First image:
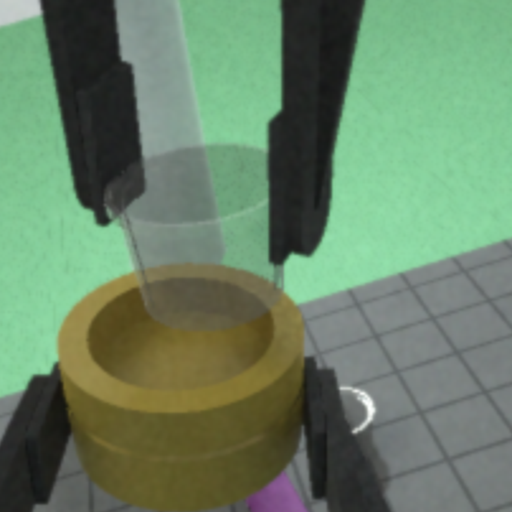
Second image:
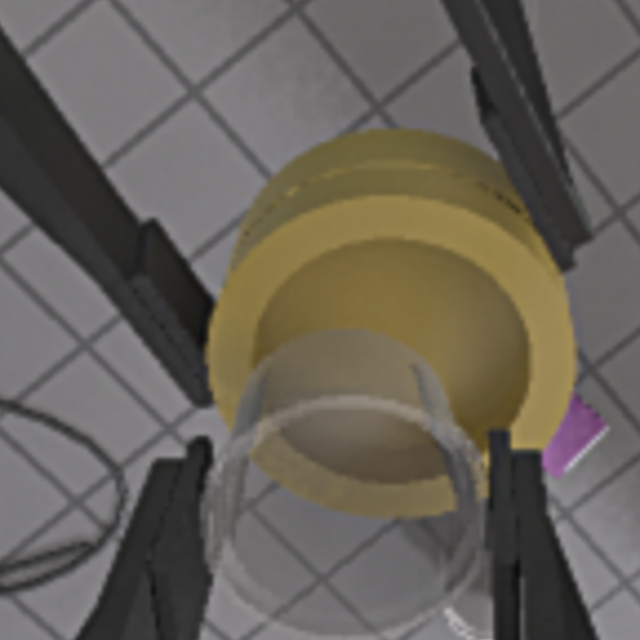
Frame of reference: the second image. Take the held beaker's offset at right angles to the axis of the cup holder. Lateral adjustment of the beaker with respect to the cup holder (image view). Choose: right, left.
Right
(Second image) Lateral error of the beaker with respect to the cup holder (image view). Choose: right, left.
Left
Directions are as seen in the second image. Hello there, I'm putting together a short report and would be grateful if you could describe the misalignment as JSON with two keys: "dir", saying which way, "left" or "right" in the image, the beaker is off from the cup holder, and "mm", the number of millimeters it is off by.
{"dir": "left", "mm": 5.2}
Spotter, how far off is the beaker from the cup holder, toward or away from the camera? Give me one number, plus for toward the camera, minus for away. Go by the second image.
-3.5 mm
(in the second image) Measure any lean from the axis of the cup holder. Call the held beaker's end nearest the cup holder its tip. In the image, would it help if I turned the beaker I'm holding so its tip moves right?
Yes
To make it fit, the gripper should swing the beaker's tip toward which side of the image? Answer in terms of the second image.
Right
